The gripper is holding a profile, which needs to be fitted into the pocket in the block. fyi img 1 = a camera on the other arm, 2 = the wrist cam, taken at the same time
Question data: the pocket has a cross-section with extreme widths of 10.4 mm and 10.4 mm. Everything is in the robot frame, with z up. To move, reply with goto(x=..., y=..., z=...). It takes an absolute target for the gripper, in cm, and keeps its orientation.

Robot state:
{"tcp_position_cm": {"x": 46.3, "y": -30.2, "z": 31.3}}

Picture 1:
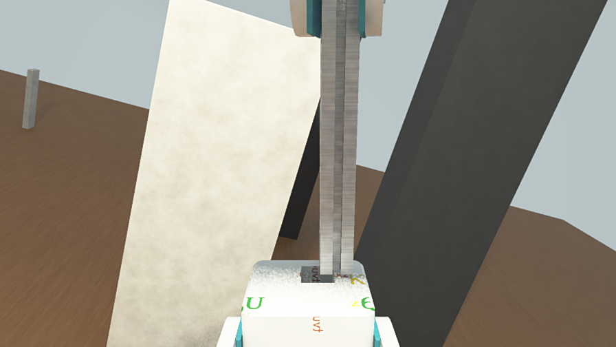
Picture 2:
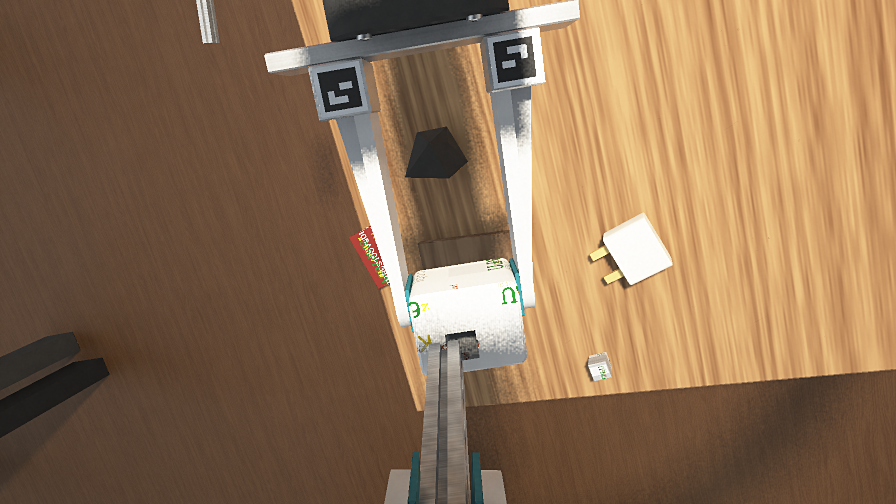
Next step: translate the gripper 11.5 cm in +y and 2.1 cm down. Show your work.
Now at {"x": 46.3, "y": -30.2, "z": 31.3}
Move by {"x": 0.0, "y": 11.5, "z": -2.1}
x: 46.3 + 0.0 = 46.3
y: -30.2 + 11.5 = -18.7
z: 31.3 - 2.1 = 29.2
Answer: goto(x=46.3, y=-18.7, z=29.2)
